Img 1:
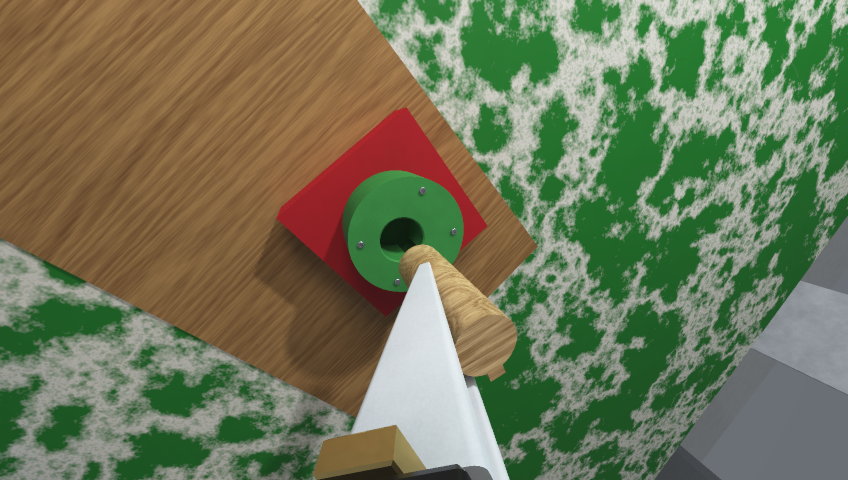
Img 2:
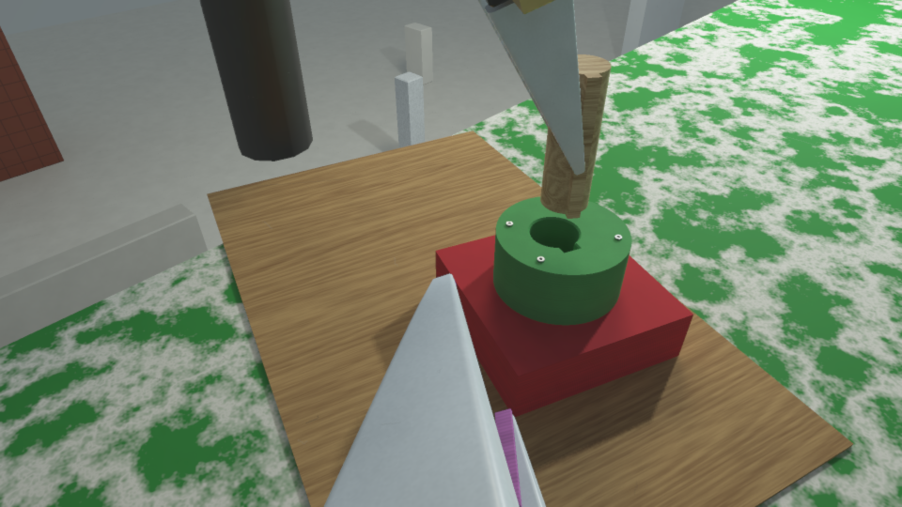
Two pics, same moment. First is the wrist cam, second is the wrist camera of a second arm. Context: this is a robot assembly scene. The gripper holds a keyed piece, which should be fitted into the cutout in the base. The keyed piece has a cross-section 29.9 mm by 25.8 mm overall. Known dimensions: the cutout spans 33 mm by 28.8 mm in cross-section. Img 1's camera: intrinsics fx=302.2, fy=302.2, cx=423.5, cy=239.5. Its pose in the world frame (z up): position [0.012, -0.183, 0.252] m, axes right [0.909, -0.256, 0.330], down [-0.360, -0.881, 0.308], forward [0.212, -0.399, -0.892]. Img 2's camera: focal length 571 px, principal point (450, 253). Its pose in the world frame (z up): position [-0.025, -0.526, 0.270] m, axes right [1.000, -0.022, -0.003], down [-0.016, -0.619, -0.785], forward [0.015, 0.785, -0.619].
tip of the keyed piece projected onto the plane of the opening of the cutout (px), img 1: (407, 250)
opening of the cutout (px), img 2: (554, 231)
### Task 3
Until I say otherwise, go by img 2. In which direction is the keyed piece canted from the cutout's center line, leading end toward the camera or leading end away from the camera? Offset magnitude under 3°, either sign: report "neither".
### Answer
neither
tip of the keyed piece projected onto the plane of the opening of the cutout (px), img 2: (558, 239)
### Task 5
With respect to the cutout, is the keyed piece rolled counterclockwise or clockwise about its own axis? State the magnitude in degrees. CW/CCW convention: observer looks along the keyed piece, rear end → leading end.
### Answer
15° clockwise
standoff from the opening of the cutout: 26.5 mm
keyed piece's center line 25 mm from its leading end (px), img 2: (569, 160)
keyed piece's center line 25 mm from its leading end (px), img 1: (435, 284)
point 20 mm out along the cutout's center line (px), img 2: (558, 203)
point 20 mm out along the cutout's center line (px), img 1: (411, 250)
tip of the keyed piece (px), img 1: (420, 265)
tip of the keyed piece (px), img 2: (564, 200)
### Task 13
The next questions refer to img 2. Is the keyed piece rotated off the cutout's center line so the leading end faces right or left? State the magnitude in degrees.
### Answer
0°
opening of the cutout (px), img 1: (402, 240)
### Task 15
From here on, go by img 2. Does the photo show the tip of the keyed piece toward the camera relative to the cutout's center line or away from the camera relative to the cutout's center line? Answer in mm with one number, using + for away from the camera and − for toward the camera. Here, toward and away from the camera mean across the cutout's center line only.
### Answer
-7.4
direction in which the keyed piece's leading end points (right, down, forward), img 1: [-0.33, -0.31, 0.89]
